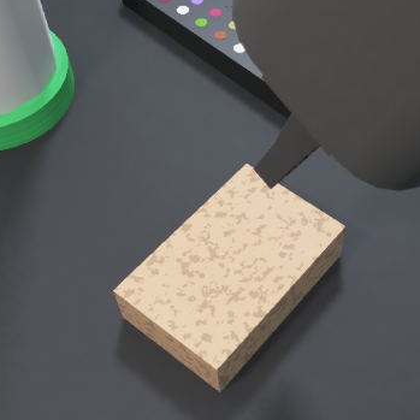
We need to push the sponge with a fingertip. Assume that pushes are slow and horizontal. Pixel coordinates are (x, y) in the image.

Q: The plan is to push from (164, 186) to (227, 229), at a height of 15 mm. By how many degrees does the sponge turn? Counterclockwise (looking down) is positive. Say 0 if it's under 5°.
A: -11
